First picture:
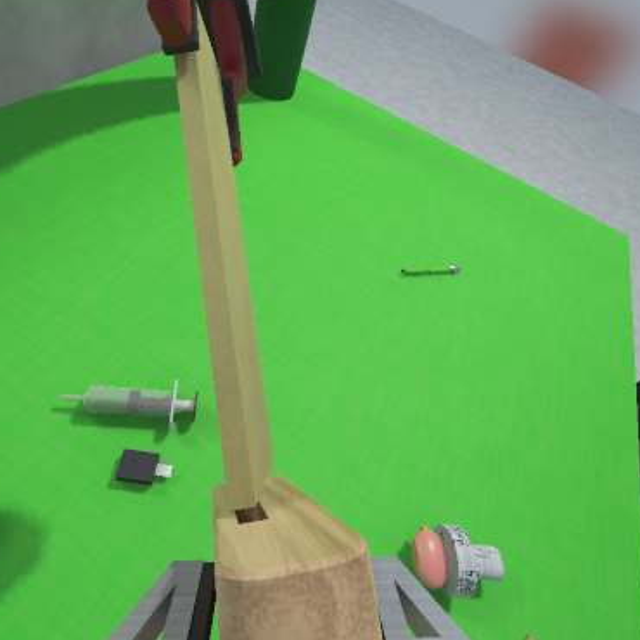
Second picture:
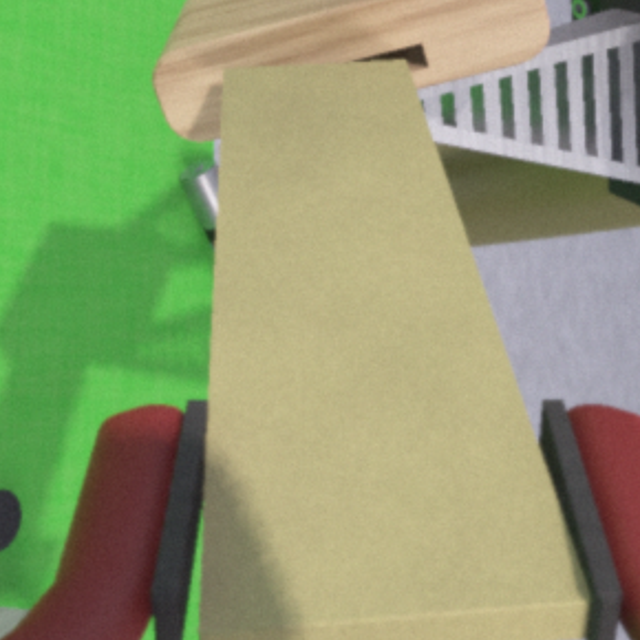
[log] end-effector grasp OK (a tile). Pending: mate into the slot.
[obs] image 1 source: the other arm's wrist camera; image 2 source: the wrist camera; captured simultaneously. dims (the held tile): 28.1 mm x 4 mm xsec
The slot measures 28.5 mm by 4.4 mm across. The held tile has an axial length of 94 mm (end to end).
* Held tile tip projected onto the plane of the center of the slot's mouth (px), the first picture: (257, 497)
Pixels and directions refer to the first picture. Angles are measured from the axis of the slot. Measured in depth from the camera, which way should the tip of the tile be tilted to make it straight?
Toward the camera
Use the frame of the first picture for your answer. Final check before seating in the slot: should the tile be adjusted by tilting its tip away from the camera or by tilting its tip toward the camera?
It should be adjusted by tilting its tip 6° toward the camera.
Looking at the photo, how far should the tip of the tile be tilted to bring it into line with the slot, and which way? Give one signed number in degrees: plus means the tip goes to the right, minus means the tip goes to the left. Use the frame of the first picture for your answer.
-2°
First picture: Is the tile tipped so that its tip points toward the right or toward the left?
Its tip points toward the right.
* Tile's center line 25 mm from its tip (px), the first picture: (237, 345)
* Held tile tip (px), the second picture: (315, 75)
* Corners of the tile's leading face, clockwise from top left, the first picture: (256, 464), (274, 461), (255, 508), (229, 511)
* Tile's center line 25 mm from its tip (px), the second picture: (327, 156)
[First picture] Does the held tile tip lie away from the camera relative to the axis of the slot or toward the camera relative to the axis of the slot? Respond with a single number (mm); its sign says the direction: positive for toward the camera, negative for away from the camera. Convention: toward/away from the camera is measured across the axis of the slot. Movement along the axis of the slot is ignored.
-3
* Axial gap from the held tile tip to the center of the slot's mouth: 2 mm
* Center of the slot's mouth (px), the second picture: (337, 77)
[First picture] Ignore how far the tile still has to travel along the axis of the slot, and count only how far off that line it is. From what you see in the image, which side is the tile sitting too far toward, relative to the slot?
The right
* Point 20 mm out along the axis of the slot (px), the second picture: (334, 136)
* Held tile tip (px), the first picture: (255, 482)
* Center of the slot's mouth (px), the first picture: (245, 502)
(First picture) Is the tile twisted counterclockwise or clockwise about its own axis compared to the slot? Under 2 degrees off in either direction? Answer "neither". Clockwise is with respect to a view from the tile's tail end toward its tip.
Clockwise
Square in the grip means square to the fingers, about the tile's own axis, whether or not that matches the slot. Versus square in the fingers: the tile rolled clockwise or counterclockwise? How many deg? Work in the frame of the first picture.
1 degree counterclockwise
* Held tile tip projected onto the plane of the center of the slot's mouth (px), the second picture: (316, 68)
